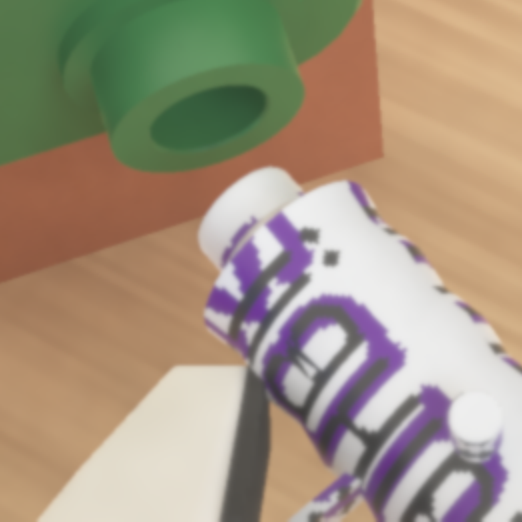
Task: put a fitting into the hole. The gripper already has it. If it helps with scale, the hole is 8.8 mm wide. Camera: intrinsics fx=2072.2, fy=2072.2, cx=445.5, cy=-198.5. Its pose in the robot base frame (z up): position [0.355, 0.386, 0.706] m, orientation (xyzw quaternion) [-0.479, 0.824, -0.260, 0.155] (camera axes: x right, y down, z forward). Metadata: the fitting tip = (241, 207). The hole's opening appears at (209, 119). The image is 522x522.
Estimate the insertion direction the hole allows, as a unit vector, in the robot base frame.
[0.99, -0.17, 0.00]
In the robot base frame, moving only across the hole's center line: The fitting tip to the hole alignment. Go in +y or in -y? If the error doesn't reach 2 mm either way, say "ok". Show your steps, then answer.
Move right ≈ -0.2 mm, along [-0.17, -0.98, 0.04]
Move away from the camera ≈ 3.9 mm, along [-0.01, -0.04, -1.00]
y: -0.2 × -0.98 + 3.9 × -0.04 = 0.0 mm
Answer: ok
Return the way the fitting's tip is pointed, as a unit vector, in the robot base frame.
[0.98, 0.20, -0.04]
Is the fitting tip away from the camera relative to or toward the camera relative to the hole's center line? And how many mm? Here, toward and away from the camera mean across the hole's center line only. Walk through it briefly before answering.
Tip at (241, 207), hole at (209, 119)
Gap along the axis ≈ 9.2 mm
Pushed straight in, it lands at (204, 95)
Its miss has a component of 24.9 px toward the camera
Scale that way ≈ 6.44 px/mm
Offset = 24.9 / 6.44 = 3.9 mm
Answer: 3.9 mm toward
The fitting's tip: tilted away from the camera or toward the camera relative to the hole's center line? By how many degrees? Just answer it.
1° away
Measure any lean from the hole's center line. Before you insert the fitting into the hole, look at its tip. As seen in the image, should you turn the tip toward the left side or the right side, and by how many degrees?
The right side, 21 degrees
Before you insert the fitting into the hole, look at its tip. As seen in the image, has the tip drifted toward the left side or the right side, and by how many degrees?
The left side, 21 degrees
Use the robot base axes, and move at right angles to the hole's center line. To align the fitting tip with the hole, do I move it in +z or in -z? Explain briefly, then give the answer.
Move right ≈ -0.2 mm, along [-0.17, -0.98, 0.04]
Move away from the camera ≈ 3.9 mm, along [-0.01, -0.04, -1.00]
z: -0.2 × 0.04 + 3.9 × -1.0 = -3.9 mm
Answer: -z
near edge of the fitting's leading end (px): (233, 183)
